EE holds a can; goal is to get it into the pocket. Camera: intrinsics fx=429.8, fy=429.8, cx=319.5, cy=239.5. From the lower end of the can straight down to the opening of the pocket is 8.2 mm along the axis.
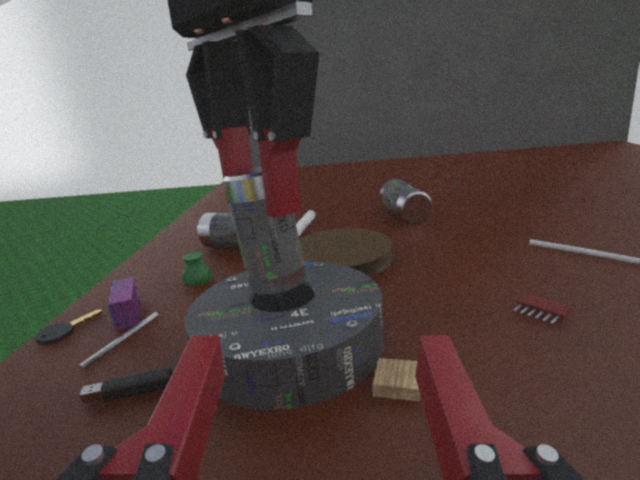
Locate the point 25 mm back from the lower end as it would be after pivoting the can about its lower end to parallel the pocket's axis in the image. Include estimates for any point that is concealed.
(274, 250)
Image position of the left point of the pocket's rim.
(251, 299)
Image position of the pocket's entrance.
(282, 294)
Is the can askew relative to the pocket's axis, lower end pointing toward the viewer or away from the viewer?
Toward
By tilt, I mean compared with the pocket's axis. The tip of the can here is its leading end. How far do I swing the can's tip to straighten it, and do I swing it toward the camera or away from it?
4°, away from the camera
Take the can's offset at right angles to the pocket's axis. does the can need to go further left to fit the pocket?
no
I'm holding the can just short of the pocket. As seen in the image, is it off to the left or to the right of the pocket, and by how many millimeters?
To the left, 1.5 mm
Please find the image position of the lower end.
(279, 284)
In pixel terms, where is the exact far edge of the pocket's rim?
(281, 281)
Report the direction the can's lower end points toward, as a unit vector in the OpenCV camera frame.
[0.18, 0.94, 0.28]
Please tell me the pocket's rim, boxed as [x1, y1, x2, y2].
[251, 280, 314, 310]
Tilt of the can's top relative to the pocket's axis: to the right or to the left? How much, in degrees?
Left, 5°
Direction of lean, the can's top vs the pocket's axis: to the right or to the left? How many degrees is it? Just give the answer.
Left, 5°
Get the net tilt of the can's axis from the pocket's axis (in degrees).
6°
